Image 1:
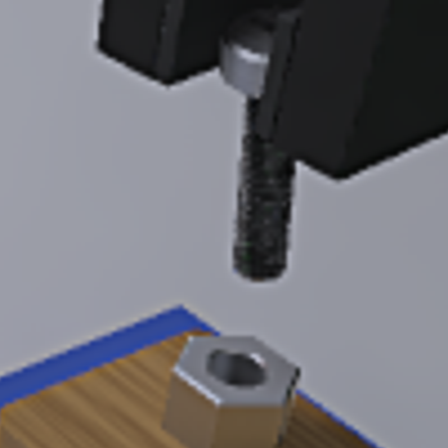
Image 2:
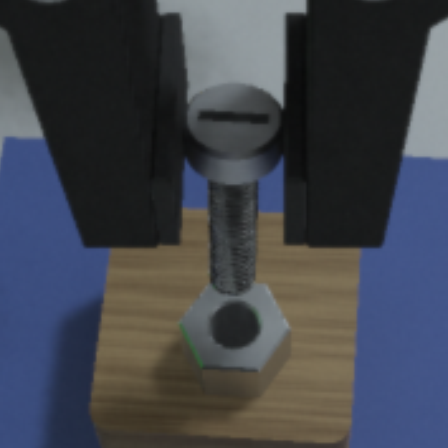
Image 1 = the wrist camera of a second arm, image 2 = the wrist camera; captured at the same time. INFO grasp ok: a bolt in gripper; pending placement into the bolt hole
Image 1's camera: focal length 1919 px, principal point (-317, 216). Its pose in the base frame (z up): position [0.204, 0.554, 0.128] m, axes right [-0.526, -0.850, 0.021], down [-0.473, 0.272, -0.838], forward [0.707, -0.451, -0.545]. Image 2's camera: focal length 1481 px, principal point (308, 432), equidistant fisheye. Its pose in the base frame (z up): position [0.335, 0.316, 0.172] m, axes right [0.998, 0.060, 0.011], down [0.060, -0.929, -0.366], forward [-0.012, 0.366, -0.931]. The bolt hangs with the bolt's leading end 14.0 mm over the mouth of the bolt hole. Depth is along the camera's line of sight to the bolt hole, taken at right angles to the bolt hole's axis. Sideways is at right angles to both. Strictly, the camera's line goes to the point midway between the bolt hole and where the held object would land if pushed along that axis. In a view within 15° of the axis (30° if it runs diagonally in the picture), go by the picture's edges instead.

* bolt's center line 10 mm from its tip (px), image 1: (265, 196)
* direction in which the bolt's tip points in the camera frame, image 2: [-0.05, 0.48, 0.87]
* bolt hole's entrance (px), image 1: (237, 367)
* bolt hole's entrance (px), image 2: (234, 324)
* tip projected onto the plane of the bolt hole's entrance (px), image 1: (237, 365)
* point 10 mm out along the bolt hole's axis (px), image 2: (231, 291)
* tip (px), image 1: (259, 267)
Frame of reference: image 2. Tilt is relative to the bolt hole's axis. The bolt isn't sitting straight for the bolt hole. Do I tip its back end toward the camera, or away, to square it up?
Toward
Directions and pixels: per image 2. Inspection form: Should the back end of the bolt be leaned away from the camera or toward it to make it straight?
The back end should be leaned 7.2° toward the camera.
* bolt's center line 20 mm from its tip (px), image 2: (233, 179)
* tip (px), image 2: (232, 278)
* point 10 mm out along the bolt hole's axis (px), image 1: (253, 298)
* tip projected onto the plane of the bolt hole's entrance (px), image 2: (236, 326)
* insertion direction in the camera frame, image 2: [-0.01, 0.37, 0.93]
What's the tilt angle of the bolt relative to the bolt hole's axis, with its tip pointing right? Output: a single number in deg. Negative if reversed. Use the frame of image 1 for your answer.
5.9
